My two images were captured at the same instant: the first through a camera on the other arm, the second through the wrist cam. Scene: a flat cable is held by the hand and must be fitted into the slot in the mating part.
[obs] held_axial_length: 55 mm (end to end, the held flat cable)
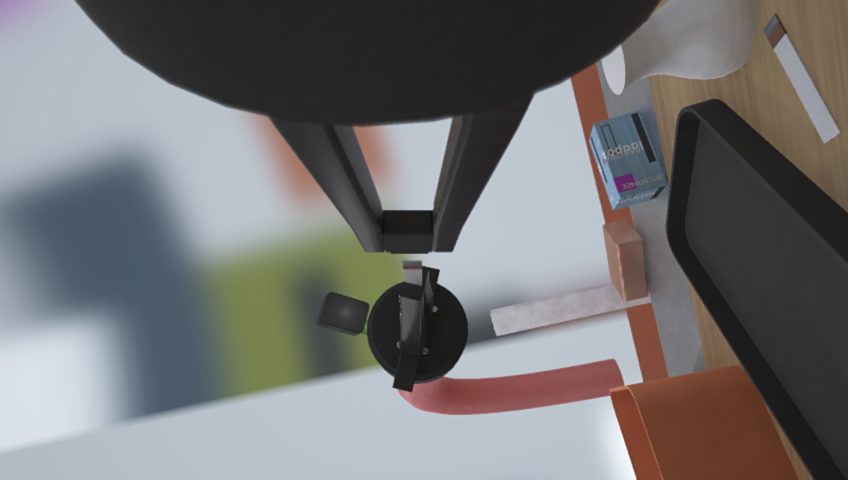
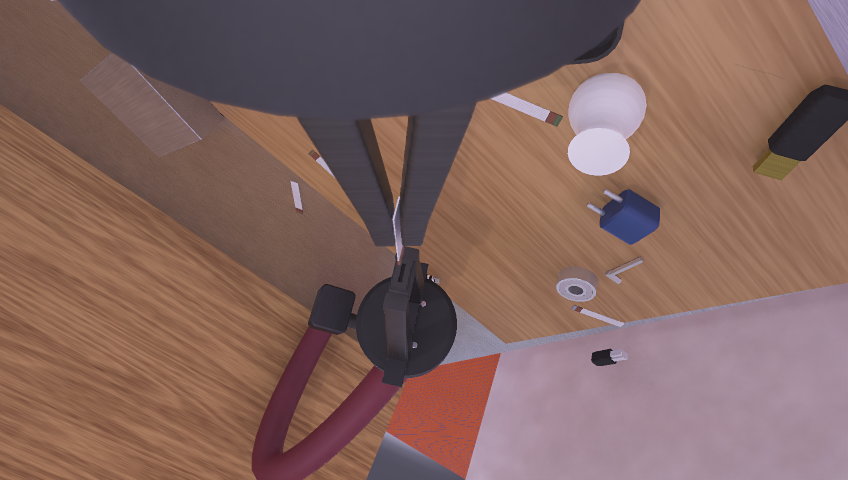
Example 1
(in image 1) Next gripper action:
It's lined up and straight, so push it straight in.
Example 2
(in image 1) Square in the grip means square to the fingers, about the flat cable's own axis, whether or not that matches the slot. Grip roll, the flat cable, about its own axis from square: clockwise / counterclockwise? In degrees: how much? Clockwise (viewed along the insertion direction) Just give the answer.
clockwise, 13°
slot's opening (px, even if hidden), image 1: (409, 245)
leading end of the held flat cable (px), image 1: (411, 261)
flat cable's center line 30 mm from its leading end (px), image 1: (413, 280)
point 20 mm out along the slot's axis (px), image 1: (411, 261)
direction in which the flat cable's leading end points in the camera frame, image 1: [0.00, -0.38, -0.92]
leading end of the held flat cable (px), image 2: (401, 258)
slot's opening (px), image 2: (401, 272)
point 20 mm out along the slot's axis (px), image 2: (400, 260)
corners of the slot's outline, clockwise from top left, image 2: (402, 263), (405, 263), (401, 282), (397, 281)
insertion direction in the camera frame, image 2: [-0.02, 0.37, 0.93]
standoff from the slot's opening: 21.1 mm
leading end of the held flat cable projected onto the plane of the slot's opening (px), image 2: (402, 272)
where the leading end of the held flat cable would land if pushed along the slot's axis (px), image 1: (410, 244)
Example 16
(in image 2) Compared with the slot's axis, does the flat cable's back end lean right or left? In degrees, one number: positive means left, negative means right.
0
